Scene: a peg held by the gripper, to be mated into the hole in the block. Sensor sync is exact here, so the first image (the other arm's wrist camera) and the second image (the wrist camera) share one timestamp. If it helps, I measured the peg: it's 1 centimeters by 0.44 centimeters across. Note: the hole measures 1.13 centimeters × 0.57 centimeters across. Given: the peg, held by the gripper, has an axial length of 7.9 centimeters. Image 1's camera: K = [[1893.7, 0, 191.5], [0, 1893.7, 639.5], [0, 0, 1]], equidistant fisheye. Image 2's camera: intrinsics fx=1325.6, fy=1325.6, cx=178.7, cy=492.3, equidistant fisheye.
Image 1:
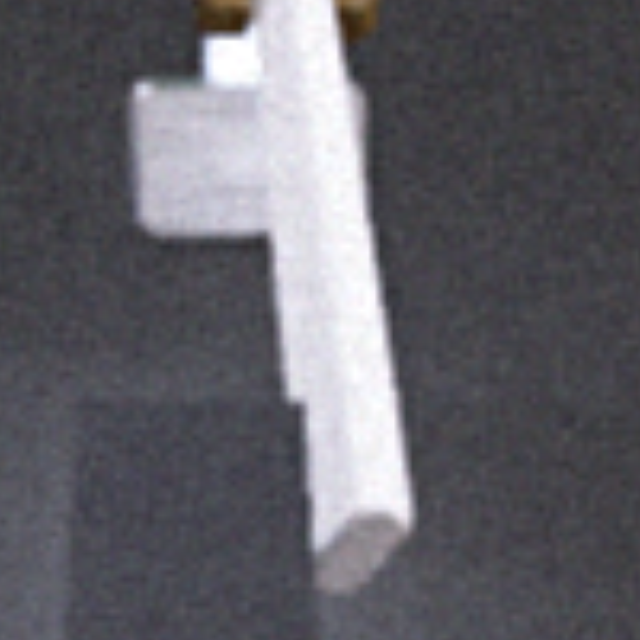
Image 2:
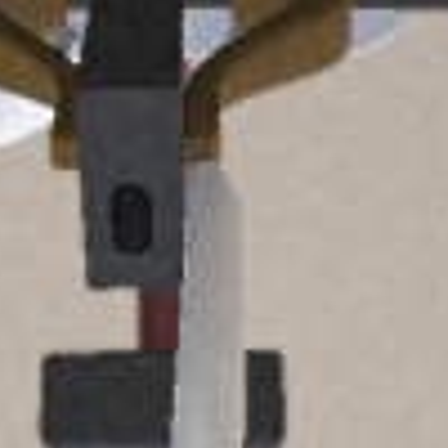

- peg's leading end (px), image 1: (358, 553)
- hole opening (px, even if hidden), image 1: (189, 521)
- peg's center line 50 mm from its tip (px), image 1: (303, 117)
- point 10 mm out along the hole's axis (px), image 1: (189, 414)
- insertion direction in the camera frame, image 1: [0.00, 0.78, -0.63]
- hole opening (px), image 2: (131, 220)
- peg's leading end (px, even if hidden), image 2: (216, 190)
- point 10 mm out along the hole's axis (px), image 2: (128, 257)
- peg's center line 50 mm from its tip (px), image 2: (209, 429)
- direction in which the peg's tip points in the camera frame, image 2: [0.04, -0.66, 0.75]
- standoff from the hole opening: 2.0 mm
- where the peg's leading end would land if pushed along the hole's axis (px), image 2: (216, 183)
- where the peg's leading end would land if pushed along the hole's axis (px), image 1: (359, 576)
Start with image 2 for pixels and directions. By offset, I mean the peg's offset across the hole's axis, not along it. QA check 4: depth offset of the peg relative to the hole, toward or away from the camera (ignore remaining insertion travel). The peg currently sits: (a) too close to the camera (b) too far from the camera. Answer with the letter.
a
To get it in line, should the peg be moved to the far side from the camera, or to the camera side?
To the far side from the camera, 5.8 mm.
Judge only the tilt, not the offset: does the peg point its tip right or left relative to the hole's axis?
right
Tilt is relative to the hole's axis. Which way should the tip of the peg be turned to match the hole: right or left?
Left
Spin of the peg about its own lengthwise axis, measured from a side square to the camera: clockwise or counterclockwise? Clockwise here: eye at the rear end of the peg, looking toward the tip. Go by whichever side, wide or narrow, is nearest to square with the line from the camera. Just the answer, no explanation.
counterclockwise
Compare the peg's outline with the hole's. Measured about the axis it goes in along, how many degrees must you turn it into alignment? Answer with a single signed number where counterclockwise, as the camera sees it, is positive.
-27 degrees
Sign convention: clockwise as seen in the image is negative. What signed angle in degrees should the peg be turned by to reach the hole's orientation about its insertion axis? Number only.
-27
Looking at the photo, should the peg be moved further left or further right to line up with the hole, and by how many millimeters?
Further left, 11.2 mm
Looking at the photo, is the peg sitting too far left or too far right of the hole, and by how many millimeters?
Too far right, 11.2 mm
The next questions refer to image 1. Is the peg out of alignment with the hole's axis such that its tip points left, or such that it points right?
right
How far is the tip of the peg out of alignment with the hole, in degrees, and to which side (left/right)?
2 degrees, right
